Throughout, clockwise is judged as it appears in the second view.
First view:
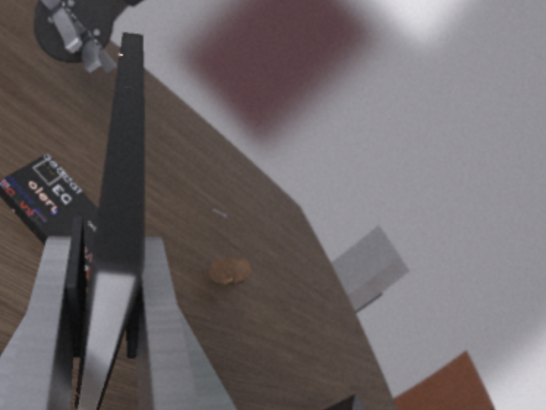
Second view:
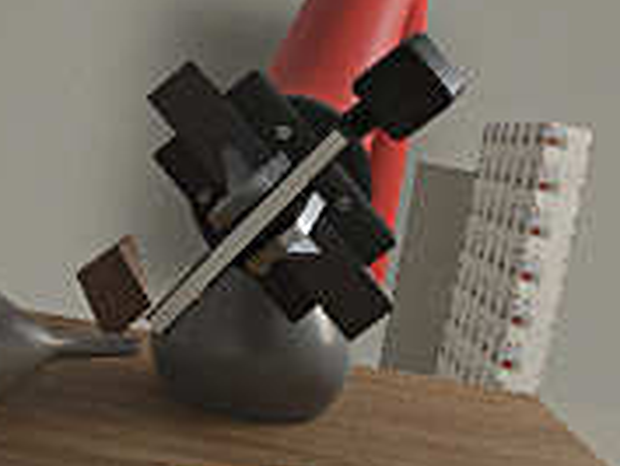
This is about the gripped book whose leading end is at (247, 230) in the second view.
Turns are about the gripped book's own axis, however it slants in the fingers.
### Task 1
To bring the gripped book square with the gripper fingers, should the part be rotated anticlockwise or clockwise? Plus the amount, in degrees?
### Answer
6° clockwise

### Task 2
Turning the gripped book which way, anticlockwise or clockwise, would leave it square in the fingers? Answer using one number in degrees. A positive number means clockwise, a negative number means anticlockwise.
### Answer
6
